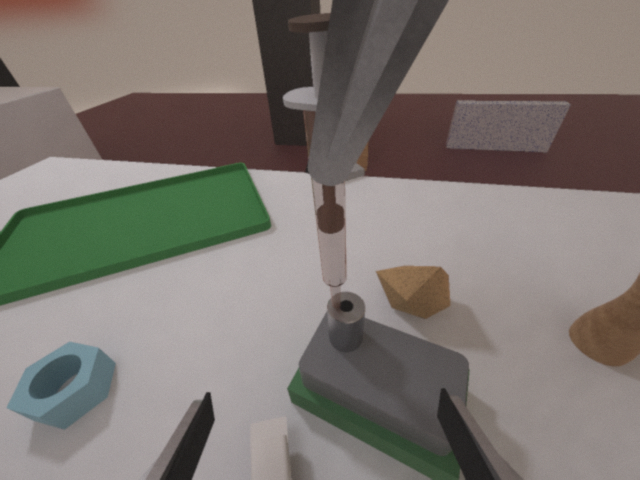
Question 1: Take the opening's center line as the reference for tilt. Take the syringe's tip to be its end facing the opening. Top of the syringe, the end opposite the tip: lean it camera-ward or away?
Away
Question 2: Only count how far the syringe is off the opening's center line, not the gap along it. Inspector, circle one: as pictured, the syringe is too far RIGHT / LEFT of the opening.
Left
